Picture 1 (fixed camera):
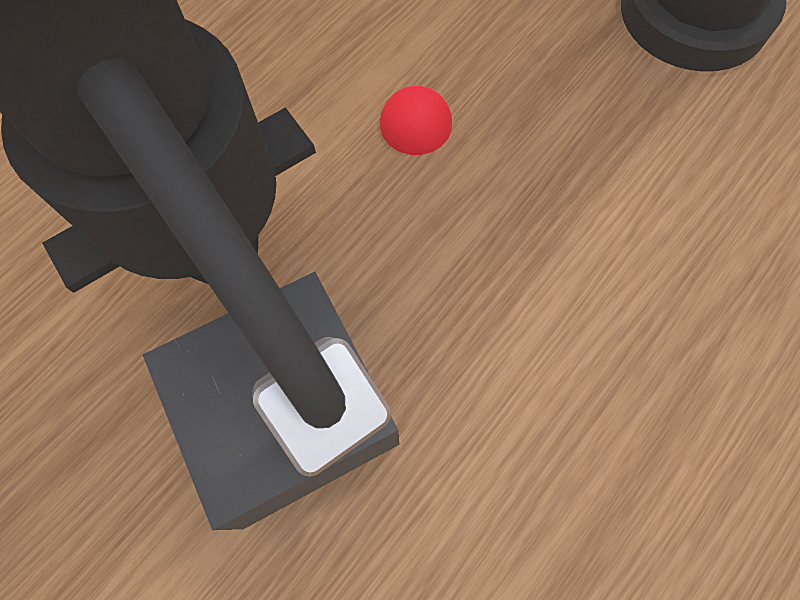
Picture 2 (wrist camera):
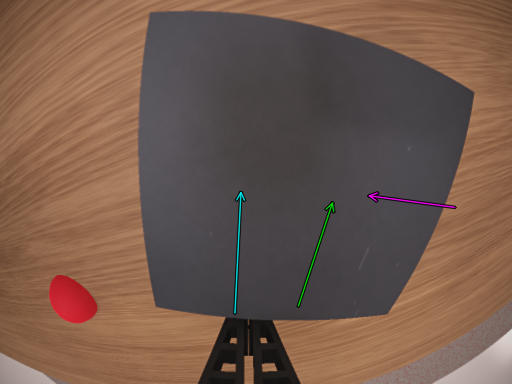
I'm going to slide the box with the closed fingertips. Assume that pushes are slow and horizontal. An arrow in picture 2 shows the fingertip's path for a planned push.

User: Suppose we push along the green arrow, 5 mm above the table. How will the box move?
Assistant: It slides, and turns counterclockwise by about 15° (seen from above).

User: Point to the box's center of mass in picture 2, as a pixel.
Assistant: (296, 177)
